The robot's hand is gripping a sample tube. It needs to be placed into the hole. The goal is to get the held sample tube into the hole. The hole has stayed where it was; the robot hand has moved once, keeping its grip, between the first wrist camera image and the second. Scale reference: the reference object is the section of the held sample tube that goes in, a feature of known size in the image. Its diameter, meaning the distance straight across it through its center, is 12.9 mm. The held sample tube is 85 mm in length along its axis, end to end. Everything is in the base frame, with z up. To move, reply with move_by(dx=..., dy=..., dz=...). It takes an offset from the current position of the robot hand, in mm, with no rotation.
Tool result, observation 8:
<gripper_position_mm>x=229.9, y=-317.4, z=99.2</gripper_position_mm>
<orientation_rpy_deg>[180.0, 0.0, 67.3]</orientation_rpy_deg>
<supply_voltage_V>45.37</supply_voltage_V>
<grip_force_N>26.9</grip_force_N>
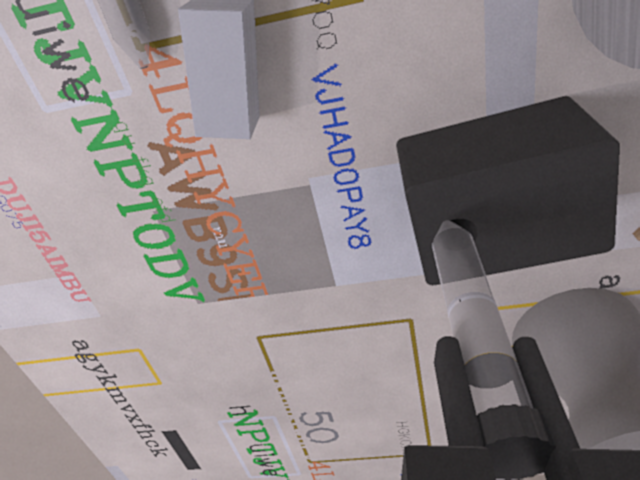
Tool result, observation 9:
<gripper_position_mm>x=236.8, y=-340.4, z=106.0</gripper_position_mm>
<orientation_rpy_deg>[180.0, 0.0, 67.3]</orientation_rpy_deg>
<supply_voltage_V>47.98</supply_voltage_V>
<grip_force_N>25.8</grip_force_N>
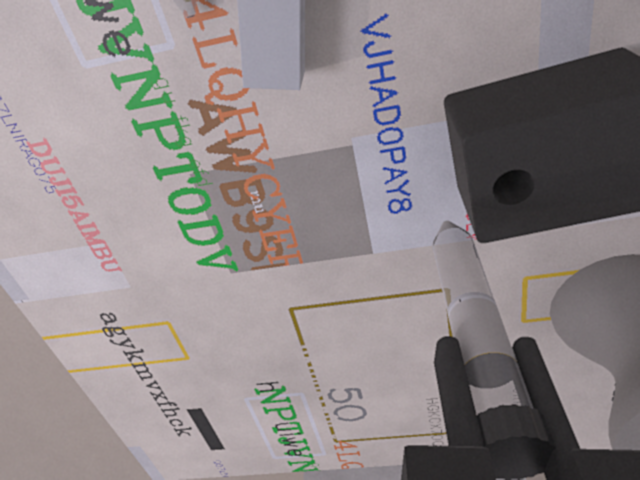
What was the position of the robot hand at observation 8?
x=229.9, y=-317.4, z=99.2

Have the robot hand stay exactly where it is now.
move_by(dx=0.0, dy=0.0, dz=0.0)
